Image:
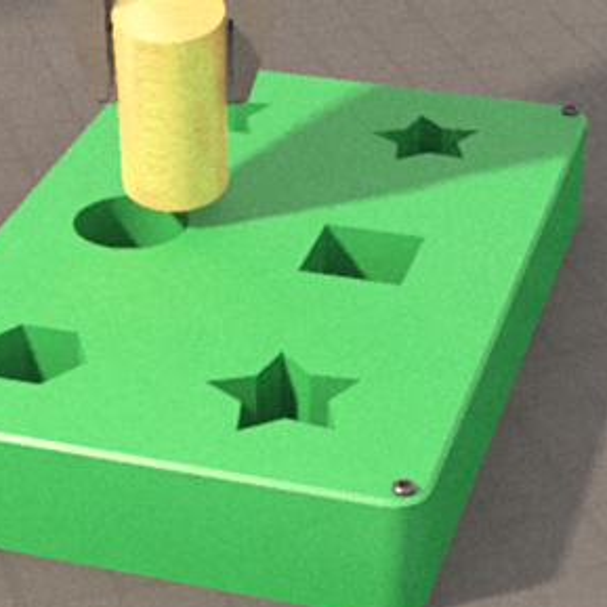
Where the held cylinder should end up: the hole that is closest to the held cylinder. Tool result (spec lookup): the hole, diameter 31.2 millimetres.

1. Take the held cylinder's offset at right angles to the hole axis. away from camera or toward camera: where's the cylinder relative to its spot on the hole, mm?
away from camera, 5.4 mm
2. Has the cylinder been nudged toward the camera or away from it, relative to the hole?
Away from it
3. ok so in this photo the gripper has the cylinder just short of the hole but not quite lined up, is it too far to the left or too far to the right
too far to the right
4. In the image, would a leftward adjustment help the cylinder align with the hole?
Yes
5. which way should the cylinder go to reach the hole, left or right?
left
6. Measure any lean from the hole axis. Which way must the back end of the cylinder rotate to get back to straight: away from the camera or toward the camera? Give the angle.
Away from the camera, 10°
